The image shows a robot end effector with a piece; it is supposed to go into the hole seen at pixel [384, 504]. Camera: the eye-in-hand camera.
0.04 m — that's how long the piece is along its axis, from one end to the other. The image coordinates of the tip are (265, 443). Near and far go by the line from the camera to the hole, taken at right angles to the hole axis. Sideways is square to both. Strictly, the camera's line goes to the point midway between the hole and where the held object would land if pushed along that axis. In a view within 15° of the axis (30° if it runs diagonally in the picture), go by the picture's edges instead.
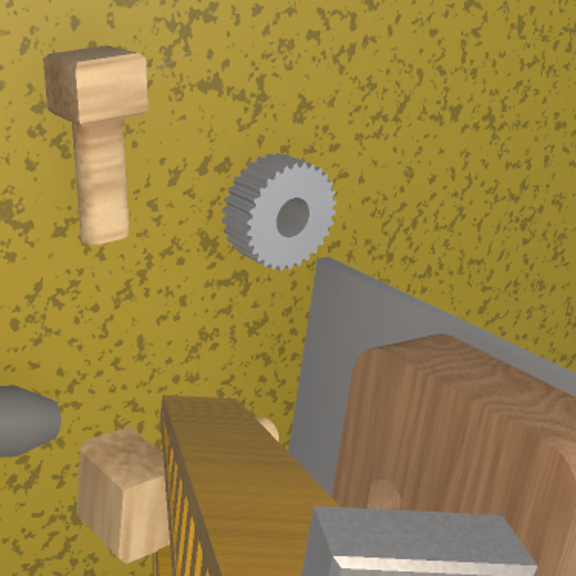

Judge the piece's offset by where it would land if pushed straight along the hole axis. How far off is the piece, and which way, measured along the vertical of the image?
18.4 mm toward the top
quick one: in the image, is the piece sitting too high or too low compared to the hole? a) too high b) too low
a
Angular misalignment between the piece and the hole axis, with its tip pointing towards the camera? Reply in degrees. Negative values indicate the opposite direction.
-4.9
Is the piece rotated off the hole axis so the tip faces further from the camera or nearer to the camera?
further
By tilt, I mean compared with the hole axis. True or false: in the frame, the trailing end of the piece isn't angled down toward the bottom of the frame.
False
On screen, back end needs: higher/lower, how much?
Higher, 4.0°
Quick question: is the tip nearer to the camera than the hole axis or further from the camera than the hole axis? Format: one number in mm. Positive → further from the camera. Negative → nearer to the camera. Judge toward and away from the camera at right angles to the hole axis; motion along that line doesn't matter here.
-12.1
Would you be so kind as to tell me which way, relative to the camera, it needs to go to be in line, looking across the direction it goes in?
Away from the camera
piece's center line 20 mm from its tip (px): (186, 471)
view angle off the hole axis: 49.3°
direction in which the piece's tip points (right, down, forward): [0.83, -0.14, 0.54]
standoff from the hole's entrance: 33.5 mm
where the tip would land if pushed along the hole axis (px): (388, 411)
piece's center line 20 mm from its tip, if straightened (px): (179, 466)
